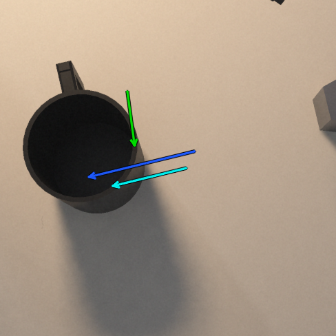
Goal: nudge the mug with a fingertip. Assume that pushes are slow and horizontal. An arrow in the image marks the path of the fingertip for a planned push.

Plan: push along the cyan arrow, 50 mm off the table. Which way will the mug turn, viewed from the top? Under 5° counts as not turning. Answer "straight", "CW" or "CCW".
CW
